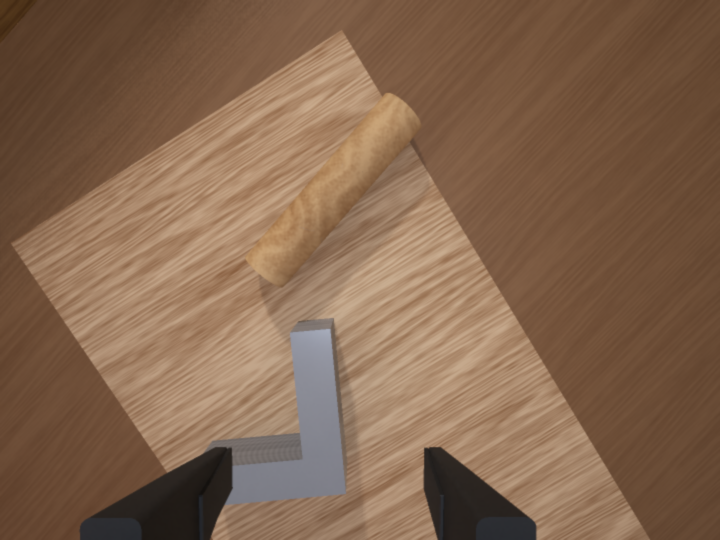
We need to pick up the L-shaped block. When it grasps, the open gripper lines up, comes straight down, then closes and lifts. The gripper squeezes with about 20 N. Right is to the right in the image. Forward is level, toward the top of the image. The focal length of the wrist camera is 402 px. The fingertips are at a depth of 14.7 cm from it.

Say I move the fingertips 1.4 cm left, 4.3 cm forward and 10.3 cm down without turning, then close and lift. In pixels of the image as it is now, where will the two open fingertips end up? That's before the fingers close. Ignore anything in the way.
[259, 306] and [373, 307]

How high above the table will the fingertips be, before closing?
1.9 cm

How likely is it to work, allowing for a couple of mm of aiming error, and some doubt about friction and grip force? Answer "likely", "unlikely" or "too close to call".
too close to call
